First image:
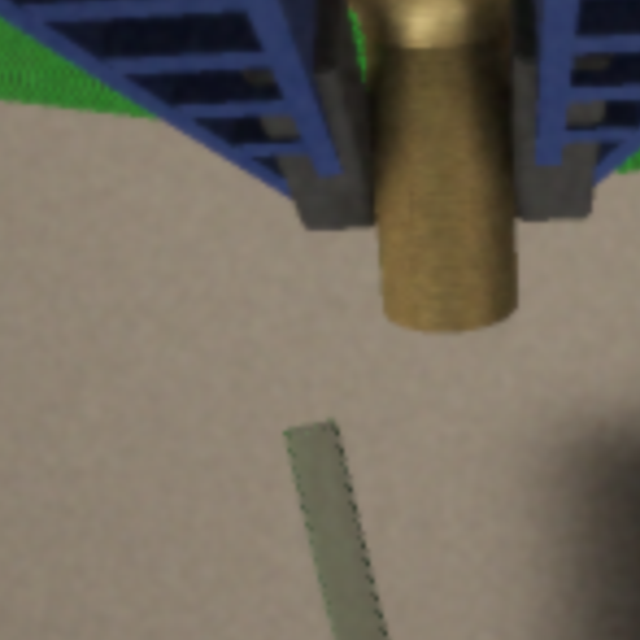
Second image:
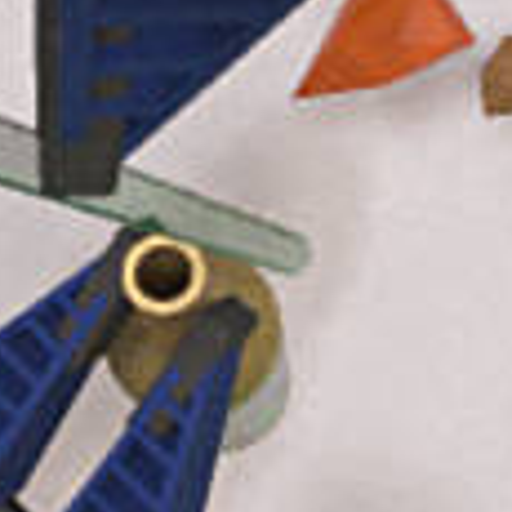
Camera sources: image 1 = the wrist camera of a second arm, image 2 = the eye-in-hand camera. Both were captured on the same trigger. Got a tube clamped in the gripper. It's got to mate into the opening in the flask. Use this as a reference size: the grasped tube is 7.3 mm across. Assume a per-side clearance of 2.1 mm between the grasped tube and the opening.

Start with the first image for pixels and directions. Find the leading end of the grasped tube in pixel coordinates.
[310, 427]
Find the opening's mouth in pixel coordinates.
[450, 304]
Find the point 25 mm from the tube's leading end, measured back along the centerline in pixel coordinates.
[352, 606]
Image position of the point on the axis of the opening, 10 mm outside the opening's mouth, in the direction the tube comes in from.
[456, 384]
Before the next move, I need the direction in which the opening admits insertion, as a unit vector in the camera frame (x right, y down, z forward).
[-0.03, -0.96, -0.27]
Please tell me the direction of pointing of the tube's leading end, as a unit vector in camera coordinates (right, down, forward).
[-0.20, -0.98, 0.06]
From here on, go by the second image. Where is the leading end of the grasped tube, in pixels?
[292, 254]
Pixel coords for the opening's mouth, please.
[163, 273]
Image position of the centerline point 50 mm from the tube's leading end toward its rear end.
[153, 205]
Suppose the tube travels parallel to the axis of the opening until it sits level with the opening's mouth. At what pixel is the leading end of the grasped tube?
[296, 288]
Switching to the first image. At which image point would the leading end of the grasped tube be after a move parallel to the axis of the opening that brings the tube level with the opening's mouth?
[291, 263]
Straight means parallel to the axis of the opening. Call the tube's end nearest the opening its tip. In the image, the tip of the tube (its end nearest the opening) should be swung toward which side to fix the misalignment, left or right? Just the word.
right
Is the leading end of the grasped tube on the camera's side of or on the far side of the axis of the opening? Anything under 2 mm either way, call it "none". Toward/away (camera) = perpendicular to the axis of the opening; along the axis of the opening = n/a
far side
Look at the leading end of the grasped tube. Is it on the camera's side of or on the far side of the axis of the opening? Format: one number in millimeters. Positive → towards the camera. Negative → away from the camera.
-17.0
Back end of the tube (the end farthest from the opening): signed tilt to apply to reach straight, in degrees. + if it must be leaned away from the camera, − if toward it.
20°
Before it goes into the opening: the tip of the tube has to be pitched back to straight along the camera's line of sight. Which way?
Toward the lens
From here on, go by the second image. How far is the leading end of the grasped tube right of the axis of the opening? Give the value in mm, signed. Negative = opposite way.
22.7
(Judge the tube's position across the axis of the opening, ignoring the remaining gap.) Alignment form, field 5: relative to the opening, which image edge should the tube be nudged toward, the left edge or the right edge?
Left edge
